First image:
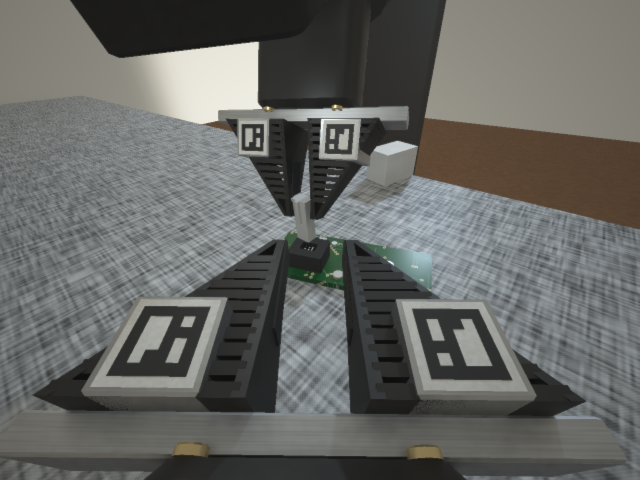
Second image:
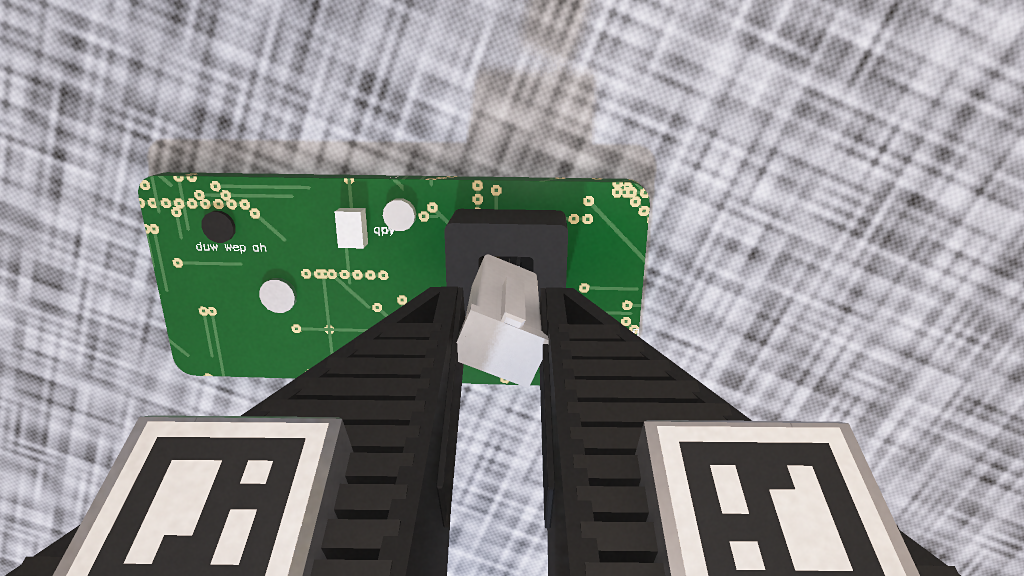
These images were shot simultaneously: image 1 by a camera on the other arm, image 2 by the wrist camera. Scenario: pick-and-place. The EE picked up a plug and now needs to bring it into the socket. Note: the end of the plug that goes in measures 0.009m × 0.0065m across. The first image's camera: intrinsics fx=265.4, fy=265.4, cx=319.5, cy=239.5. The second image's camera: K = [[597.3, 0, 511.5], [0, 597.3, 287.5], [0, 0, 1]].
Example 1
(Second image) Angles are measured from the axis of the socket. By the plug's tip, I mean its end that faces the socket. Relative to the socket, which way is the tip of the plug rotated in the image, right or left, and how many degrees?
Left, 2 degrees
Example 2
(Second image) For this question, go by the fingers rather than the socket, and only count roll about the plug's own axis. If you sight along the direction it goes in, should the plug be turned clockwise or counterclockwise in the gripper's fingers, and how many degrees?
Counterclockwise, 23 degrees
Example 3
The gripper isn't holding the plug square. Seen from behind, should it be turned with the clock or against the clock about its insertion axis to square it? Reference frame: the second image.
It should be turned against the clock.
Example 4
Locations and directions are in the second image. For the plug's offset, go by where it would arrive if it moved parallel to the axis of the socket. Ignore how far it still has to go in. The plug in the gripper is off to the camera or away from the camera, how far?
To the camera, 1.7 mm.
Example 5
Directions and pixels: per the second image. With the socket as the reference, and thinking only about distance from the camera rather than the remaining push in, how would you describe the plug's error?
Closer to the camera than the target
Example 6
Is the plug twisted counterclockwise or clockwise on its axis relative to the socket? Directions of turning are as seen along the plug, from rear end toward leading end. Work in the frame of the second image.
clockwise
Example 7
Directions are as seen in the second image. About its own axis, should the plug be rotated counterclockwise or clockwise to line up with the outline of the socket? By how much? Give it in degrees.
23 degrees counterclockwise
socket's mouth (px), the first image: [308, 246]
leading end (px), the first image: [306, 237]
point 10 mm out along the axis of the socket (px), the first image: [307, 232]
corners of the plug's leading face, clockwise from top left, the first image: [297, 237], [305, 232], [316, 237], [308, 243]
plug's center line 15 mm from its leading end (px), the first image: [304, 214]
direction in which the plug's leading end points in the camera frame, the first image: [0.07, 0.82, 0.57]
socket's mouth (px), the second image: [505, 275]
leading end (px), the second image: [504, 280]
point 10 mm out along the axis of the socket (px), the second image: [502, 296]
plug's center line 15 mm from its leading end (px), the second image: [502, 318]
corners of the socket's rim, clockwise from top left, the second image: [478, 255], [533, 257], [533, 295], [478, 294]
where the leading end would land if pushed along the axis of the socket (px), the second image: [506, 266]
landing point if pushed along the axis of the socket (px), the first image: [307, 247]
